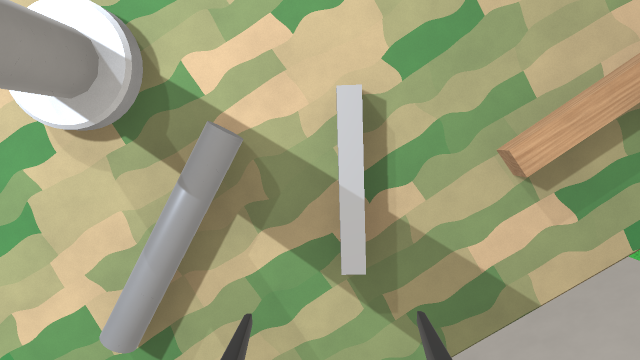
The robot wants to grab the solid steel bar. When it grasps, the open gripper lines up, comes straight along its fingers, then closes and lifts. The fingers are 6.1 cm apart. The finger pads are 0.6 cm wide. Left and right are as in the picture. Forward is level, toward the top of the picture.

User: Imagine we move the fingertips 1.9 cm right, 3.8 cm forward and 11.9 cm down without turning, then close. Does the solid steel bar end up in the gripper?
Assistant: No.

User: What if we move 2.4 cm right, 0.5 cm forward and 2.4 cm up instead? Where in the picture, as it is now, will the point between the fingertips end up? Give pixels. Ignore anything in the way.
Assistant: (411, 333)

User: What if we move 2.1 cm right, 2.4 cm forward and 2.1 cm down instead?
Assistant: (385, 239)

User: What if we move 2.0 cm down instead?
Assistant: (333, 298)
